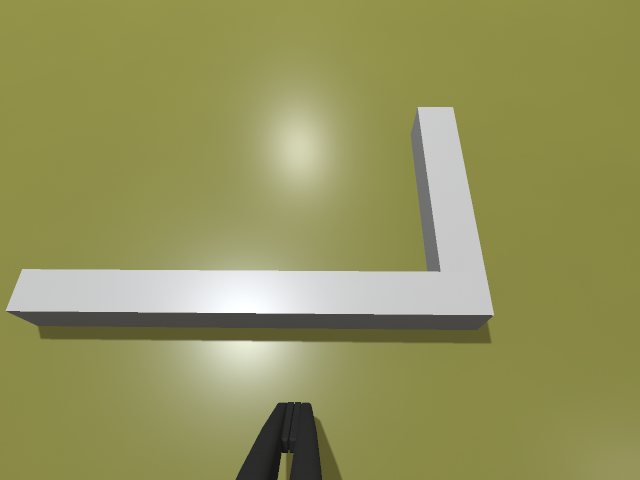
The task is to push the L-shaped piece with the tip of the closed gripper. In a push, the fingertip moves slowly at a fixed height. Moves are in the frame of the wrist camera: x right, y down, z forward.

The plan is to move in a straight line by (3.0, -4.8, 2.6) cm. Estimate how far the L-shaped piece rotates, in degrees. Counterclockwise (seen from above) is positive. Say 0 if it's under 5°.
11
